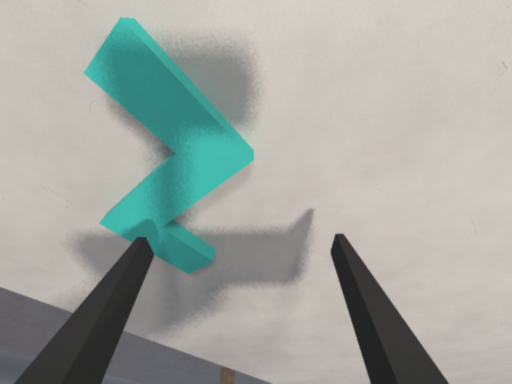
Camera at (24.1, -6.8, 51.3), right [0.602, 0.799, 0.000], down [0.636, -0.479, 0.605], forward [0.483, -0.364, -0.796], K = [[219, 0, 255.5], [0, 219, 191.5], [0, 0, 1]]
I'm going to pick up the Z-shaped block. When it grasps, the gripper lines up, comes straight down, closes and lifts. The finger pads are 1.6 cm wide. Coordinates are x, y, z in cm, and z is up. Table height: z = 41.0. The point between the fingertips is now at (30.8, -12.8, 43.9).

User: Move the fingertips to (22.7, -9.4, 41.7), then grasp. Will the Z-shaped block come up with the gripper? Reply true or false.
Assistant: false

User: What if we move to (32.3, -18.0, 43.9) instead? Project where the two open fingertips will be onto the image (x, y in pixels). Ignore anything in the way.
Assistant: (119, 289) and (267, 287)

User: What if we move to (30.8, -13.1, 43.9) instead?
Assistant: (146, 247) and (327, 244)

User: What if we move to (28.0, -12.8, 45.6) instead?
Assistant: (73, 243) and (313, 239)

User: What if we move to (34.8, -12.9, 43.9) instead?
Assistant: (204, 280) and (360, 278)
